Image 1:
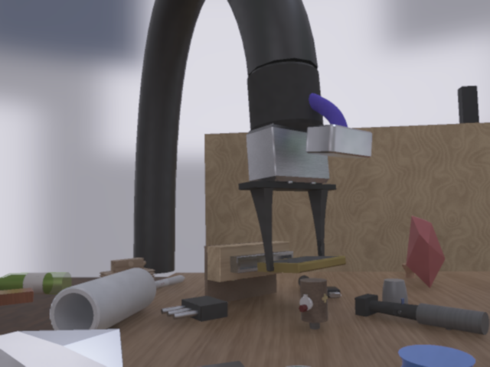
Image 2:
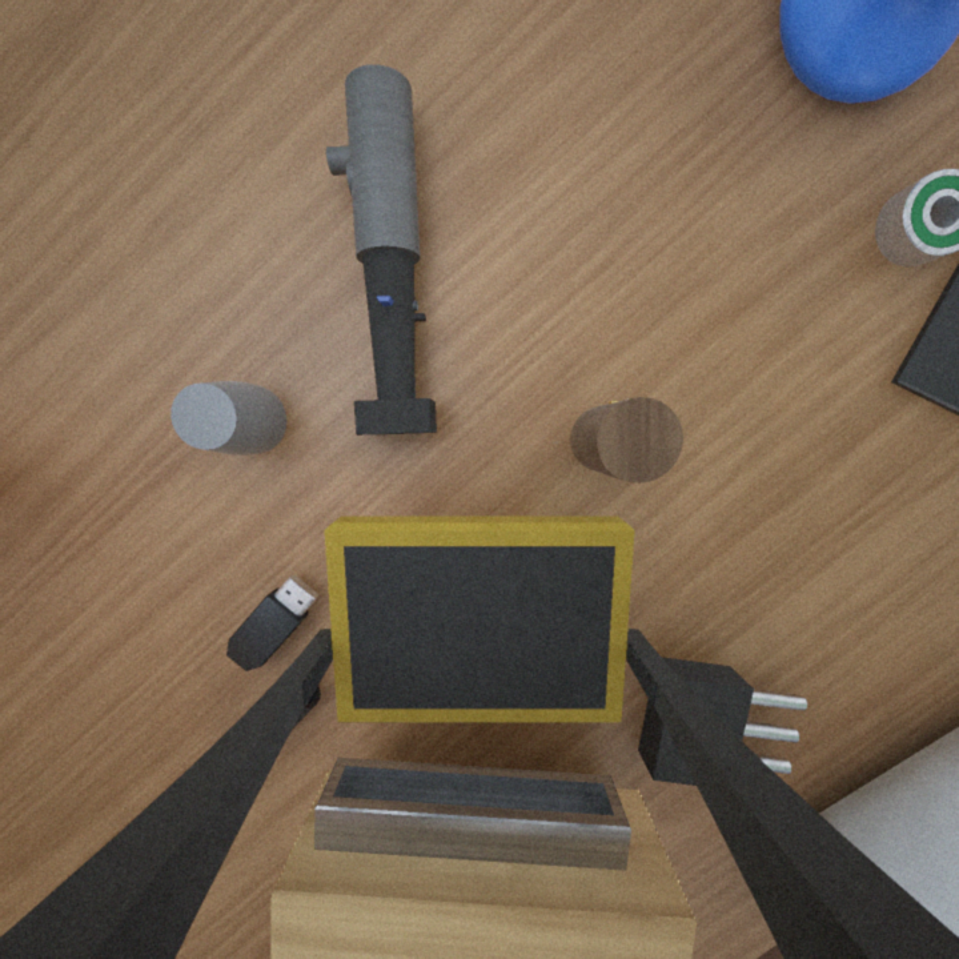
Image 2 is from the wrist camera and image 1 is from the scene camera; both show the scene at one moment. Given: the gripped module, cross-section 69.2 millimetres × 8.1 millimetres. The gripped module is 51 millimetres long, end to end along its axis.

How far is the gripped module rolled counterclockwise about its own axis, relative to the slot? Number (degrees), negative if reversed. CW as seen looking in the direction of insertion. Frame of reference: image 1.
1
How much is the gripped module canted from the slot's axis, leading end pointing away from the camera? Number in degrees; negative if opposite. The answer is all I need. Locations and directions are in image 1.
-3
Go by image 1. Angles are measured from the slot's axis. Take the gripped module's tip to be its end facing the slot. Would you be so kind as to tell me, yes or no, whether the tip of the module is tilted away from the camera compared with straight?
No
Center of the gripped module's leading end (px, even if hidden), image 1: [281, 263]
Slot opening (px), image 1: [267, 261]
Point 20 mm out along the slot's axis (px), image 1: [280, 263]
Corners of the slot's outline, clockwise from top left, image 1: [239, 260], [291, 254], [291, 263], [240, 269]
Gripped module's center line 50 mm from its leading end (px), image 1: [323, 264]
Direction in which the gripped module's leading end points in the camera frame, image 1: [-0.67, 0.13, 0.73]
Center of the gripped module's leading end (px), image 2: [479, 714]
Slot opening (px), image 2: [473, 789]
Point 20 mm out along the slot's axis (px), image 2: [479, 718]
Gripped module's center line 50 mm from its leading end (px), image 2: [479, 525]
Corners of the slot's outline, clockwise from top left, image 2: [345, 765], [603, 783], [614, 815], [332, 796]
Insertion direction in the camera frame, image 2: [-0.07, 0.99, 0.11]
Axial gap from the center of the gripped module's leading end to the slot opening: 21 mm
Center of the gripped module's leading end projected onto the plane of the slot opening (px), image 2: [474, 790]
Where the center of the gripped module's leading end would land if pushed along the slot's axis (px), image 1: [267, 261]
